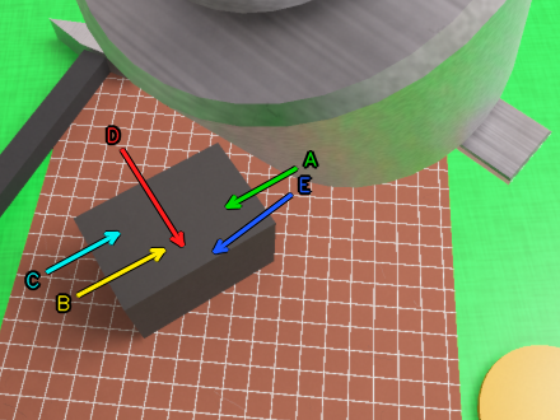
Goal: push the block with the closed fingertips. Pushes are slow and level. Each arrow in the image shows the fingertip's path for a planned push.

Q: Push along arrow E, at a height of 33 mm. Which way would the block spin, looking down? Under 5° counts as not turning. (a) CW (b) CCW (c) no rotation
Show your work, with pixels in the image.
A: The push goes from (290, 195) to (215, 251).
In the image, it goes mostly left.
The center of mass is at (180, 241).
The push's line passes below the center of mass.
Pushing left, below the center of mass, turns it clockwise.
Answer: a
